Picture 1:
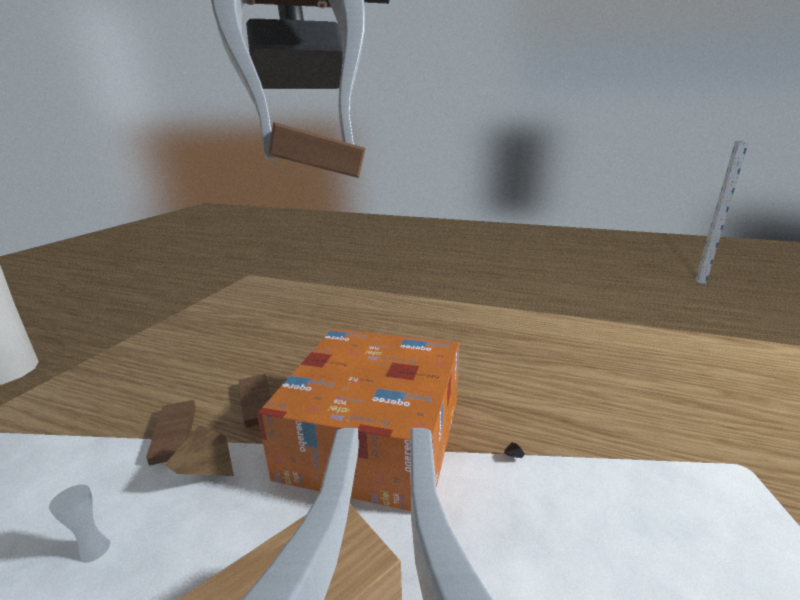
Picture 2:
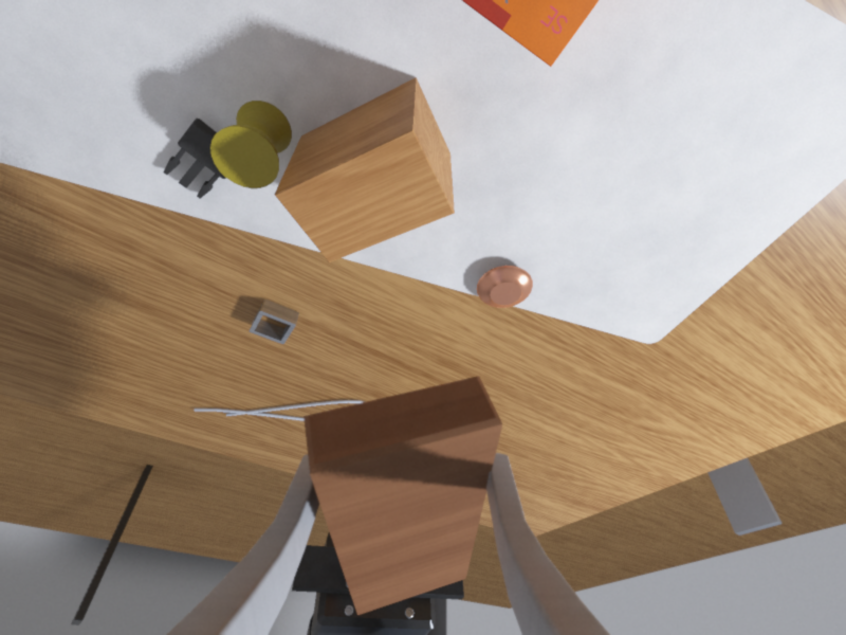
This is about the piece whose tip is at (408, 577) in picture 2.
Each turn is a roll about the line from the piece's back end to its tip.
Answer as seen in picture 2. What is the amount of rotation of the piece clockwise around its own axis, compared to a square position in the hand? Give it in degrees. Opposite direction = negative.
-16.9
